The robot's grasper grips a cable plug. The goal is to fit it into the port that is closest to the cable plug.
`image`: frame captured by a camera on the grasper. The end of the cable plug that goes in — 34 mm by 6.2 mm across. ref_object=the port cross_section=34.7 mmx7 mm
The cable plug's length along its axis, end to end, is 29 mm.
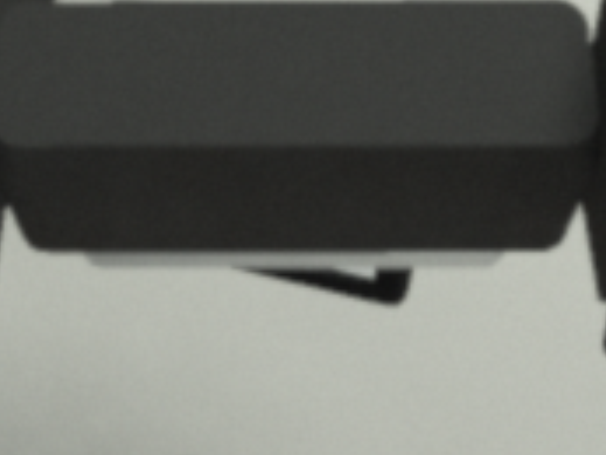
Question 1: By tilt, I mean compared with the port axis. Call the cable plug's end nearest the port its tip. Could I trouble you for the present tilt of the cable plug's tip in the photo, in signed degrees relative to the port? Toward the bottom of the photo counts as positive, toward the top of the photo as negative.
+14°
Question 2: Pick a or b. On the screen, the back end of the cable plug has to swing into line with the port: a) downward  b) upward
a
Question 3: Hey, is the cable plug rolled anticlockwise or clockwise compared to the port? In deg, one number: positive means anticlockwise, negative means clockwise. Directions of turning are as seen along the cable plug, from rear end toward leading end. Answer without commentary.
13
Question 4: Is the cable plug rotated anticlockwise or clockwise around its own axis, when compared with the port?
anticlockwise
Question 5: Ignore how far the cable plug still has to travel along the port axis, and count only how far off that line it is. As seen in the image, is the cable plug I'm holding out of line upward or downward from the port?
downward
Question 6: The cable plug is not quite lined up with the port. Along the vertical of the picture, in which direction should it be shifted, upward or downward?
Upward
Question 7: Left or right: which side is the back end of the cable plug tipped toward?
Left
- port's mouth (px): (248, 237)
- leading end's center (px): (292, 231)
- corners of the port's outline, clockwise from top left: (94, 165), (418, 244), (404, 310), (77, 231)
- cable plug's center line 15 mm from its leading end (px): (291, 159)
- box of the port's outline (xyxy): [77, 165, 418, 310]
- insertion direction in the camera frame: [-0.04, 0.20, 0.98]
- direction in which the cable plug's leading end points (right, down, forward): [0.03, 0.44, 0.90]
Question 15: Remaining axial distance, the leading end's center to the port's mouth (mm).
Hard to tell from nearly end-on: about 24 to 41 mm. A side view would settle it.
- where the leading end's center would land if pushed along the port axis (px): (269, 264)
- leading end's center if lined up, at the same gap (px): (266, 197)
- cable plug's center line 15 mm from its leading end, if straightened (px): (306, 210)
